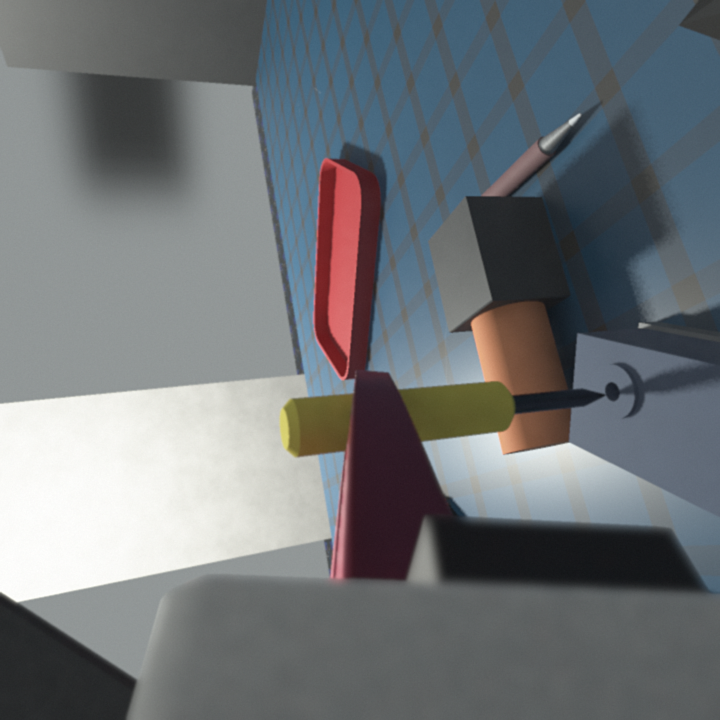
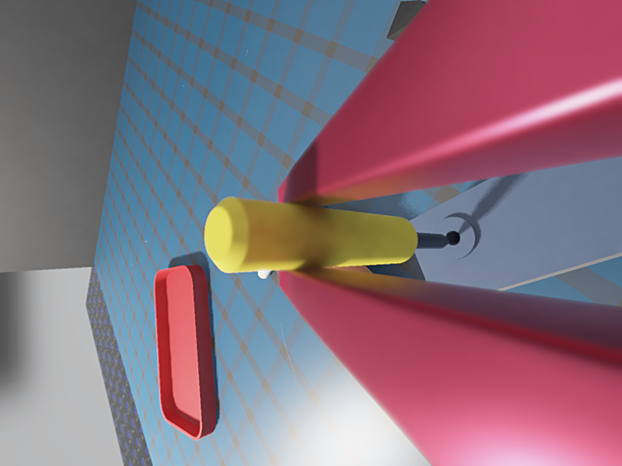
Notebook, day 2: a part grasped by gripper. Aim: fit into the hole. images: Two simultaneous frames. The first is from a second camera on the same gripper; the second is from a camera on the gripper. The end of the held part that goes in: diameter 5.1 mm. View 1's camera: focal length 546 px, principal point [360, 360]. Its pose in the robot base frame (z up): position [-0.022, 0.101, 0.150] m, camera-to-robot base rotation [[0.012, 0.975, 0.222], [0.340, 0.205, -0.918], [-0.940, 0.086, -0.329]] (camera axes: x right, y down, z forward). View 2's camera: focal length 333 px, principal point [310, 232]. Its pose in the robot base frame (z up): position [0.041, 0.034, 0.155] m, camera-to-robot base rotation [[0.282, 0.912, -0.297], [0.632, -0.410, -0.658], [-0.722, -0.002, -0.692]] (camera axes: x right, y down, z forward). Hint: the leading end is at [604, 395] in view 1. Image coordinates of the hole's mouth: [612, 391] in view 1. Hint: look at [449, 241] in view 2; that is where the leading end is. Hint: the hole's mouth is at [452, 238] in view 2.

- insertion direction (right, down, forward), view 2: [0.72, 0.00, 0.69]
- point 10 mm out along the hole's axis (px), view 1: [583, 395]
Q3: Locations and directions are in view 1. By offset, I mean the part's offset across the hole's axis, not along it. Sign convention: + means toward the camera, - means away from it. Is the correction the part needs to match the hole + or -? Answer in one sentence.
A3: The correction is +.
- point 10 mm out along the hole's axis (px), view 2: [440, 238]
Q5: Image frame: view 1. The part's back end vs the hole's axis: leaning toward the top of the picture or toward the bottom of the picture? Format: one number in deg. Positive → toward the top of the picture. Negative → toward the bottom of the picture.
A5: 1
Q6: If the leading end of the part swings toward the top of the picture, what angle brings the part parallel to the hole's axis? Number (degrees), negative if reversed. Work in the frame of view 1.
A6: 1
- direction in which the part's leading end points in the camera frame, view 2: [0.72, 0.03, 0.69]
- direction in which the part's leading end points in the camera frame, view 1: [0.94, -0.06, 0.34]
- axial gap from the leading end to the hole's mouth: 1.9 mm
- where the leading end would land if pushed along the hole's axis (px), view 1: [609, 394]
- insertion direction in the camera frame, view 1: [0.94, -0.09, 0.33]
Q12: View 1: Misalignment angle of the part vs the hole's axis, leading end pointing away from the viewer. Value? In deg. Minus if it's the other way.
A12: 1
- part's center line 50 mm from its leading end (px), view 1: [447, 411]
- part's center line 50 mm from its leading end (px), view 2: [364, 238]
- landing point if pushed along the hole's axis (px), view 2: [451, 241]
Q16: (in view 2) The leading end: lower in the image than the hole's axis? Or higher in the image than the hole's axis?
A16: lower
